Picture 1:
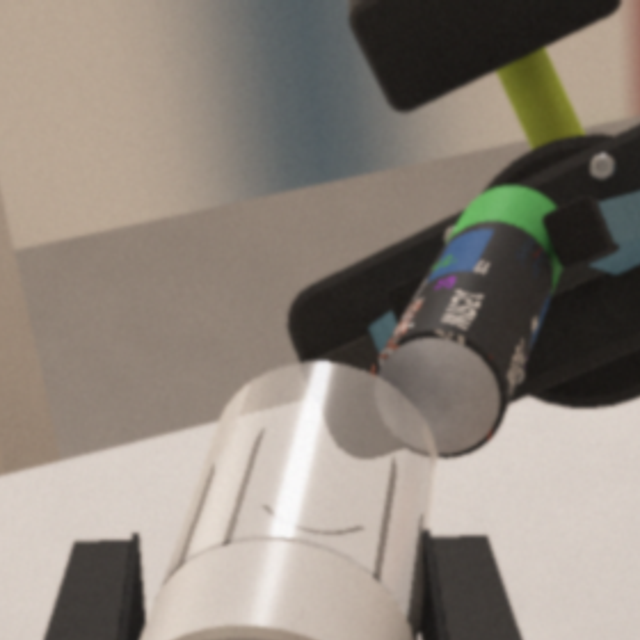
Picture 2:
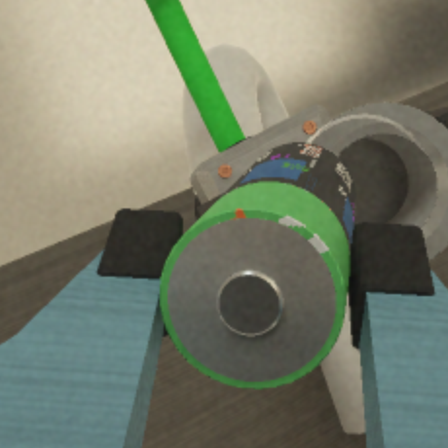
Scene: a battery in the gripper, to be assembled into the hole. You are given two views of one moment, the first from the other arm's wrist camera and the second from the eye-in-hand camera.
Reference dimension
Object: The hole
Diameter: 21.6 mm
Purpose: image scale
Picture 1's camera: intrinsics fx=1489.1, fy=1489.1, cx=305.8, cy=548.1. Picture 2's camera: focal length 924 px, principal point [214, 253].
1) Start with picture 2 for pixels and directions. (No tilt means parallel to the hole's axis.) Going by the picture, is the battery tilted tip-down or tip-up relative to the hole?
tip-up
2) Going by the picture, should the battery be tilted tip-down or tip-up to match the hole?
tip-down
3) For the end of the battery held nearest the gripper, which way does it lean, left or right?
left
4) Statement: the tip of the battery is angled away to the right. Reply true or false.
true
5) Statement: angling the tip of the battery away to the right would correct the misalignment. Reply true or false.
false
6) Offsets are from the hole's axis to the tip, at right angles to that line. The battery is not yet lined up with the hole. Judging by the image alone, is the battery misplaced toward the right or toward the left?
Toward the left
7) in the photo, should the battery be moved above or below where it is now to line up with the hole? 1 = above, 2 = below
1
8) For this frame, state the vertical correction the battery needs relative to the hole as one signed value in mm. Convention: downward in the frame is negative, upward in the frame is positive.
+1.6 mm
